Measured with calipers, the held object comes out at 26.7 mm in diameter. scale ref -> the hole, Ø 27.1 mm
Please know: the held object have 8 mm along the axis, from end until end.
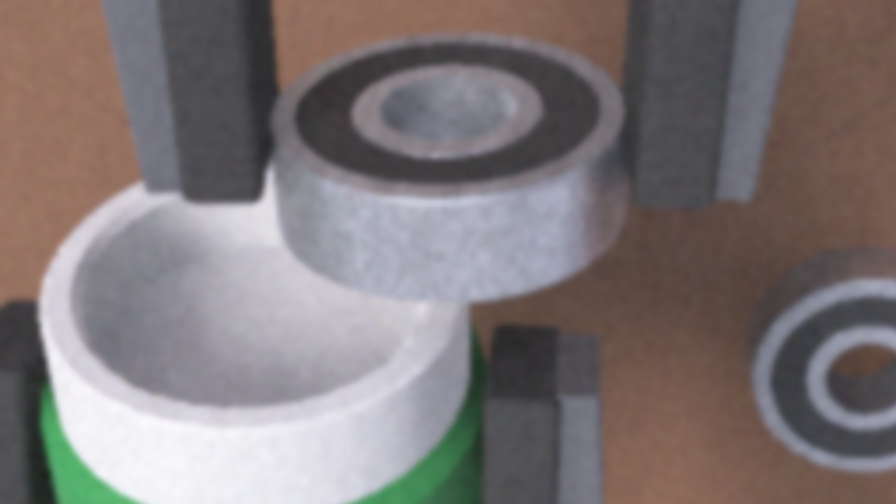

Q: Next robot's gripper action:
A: Tilt the held object's back end 7 degrees toward the camera, pivoting on its leading end. Shift the held object 15.3 mm left. Then push it straight in.
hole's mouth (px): (256, 274)
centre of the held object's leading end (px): (451, 202)
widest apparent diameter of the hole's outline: 350 px
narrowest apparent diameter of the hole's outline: 226 px
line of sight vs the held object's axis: 59 degrees
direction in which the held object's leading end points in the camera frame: [0.05, 0.89, 0.46]
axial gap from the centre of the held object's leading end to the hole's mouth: 5.7 mm
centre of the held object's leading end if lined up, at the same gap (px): (250, 217)
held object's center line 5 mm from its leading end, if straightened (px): (451, 150)
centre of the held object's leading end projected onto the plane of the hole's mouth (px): (452, 259)
